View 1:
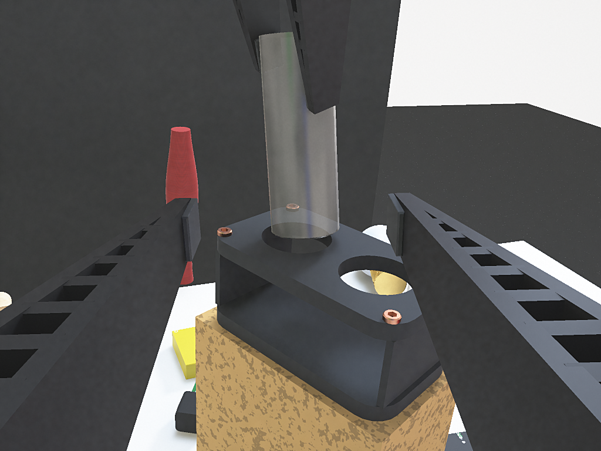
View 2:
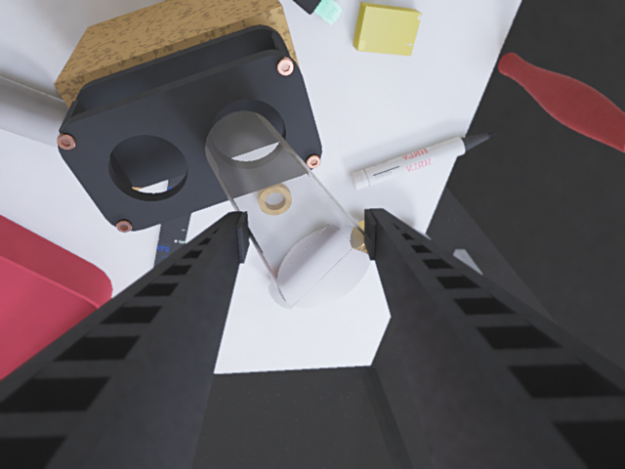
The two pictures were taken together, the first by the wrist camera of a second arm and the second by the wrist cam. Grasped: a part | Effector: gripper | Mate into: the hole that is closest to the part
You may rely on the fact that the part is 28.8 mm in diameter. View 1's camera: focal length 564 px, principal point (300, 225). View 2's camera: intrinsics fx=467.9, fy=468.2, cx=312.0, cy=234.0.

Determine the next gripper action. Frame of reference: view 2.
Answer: Swing the part's rear end 12° left, pivoting on its leading end. Shift the part 3.8 mm right and 1.3 mm toward the camera. Then guide it straight in.
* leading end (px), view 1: (305, 231)
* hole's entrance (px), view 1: (296, 236)
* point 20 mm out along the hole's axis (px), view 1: (299, 193)
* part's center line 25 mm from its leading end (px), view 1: (302, 172)
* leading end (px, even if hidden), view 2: (240, 145)
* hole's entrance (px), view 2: (248, 135)
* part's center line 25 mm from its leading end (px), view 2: (261, 174)
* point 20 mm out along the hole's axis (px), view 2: (254, 159)
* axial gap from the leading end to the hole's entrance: 4.0 mm
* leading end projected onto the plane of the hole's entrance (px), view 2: (239, 140)
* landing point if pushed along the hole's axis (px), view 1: (304, 239)
